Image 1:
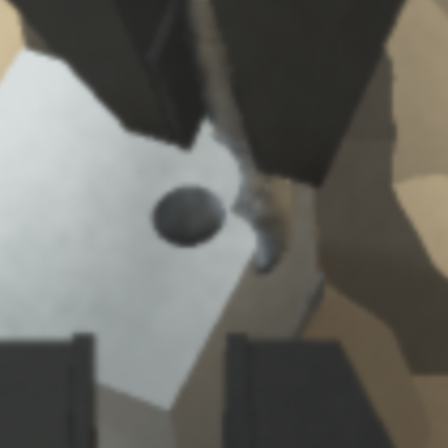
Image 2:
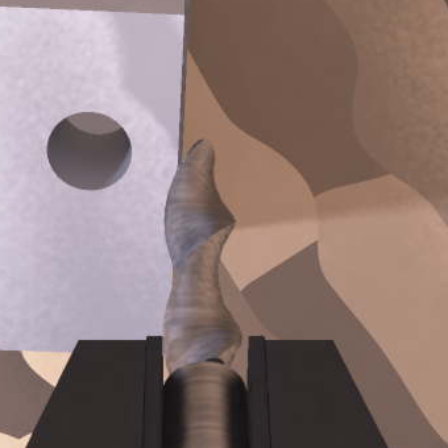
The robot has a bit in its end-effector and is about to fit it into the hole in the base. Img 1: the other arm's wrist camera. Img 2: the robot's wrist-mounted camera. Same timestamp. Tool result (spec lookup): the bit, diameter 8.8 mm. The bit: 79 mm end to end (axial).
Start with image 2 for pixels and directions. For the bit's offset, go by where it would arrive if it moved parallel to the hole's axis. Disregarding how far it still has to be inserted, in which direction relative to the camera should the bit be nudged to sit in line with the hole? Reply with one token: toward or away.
toward

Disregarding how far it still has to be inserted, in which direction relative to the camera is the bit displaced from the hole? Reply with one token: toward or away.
away

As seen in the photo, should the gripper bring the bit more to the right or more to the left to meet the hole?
It should bring it more to the left.

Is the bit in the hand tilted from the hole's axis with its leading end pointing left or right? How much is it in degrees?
1.2° left

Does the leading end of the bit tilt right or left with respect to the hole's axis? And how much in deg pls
1.2° left

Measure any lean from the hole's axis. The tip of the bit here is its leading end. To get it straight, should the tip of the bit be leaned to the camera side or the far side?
Lean it 9.0° to the far side.
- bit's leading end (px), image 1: (272,250)
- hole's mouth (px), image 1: (188,216)
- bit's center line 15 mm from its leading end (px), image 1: (262,206)
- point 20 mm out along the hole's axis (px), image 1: (177,136)
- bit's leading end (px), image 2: (198,167)
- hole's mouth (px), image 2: (89,151)
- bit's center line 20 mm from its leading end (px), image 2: (200,258)
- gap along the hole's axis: 0.8 mm
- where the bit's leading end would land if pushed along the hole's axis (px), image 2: (198,165)
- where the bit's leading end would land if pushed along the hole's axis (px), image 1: (272,254)
